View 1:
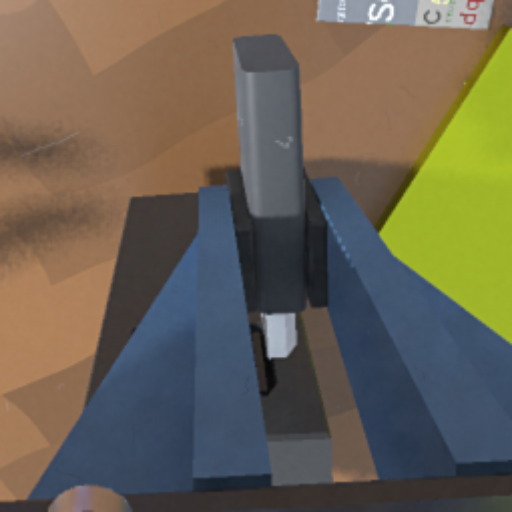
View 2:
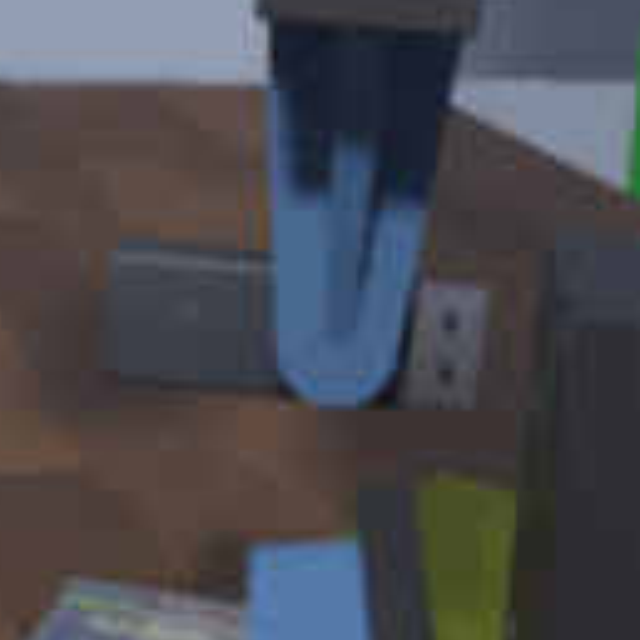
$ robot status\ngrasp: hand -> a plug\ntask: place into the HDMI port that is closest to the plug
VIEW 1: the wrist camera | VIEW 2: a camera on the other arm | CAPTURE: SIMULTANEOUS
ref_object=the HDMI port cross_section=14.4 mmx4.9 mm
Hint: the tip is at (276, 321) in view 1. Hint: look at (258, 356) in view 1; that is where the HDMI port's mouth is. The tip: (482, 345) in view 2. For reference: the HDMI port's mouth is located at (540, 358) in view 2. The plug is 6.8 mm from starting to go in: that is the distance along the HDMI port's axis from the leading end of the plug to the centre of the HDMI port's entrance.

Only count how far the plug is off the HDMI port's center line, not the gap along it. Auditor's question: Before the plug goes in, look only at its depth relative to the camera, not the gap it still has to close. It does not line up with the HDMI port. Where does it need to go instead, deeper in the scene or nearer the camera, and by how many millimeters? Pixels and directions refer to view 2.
Nearer the camera, 3.1 mm
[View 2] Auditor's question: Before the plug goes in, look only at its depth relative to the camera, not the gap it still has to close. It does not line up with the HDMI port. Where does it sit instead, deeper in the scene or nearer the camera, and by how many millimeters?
Deeper in the scene, 3.1 mm
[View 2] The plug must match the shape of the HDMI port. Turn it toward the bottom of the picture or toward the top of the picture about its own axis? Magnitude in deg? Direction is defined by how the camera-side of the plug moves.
Down, 1 degree
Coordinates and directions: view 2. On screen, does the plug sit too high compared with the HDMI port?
Yes
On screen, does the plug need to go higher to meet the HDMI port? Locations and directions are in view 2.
No
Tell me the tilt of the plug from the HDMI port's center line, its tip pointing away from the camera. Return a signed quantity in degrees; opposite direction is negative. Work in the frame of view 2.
-1
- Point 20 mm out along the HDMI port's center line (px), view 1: (250, 254)
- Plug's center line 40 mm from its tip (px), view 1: (265, 90)
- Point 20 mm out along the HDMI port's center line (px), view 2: (374, 342)
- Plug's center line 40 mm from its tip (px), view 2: (158, 312)
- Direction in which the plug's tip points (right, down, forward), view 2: [0.99, 0.09, -0.06]
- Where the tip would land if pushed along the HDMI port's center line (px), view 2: (537, 350)
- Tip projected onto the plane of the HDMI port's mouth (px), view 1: (278, 354)
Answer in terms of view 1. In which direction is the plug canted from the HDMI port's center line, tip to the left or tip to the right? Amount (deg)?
Left, 1 degree
